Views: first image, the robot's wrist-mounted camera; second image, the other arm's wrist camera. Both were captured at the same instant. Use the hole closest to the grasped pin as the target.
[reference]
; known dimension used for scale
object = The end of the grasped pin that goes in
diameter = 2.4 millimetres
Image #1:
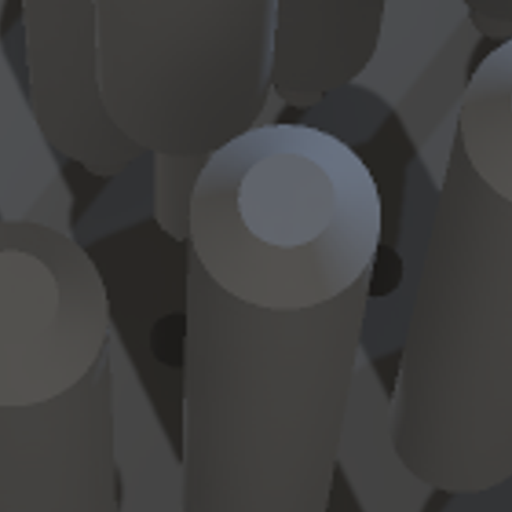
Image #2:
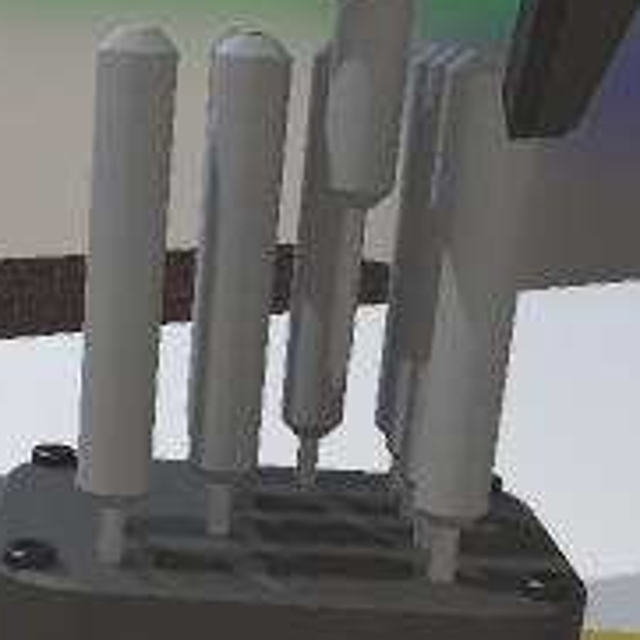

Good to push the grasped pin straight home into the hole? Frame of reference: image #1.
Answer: Yes. It's lined up and straight, so push it straight in.
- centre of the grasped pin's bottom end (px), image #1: (180, 237)
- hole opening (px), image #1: (177, 340)
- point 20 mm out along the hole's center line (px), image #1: (180, 204)
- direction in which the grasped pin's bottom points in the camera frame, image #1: [0.01, 0.13, 0.99]
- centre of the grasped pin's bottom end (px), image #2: (335, 391)
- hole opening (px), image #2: (321, 537)
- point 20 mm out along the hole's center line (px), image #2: (340, 347)
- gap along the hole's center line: 15.5 mm
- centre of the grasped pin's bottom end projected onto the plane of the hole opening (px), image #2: (320, 537)
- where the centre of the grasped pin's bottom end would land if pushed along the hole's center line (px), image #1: (178, 339)
